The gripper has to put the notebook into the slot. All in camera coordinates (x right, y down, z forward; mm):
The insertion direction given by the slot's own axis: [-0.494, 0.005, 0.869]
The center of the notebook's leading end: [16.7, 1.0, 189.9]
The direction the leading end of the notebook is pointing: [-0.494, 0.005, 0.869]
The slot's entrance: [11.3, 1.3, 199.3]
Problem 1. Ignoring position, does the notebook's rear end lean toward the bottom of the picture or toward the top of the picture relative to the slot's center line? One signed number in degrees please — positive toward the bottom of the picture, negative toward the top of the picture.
0
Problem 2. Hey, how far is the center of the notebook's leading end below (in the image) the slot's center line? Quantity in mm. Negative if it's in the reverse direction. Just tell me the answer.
0
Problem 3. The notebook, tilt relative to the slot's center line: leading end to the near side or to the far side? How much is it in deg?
0 degrees
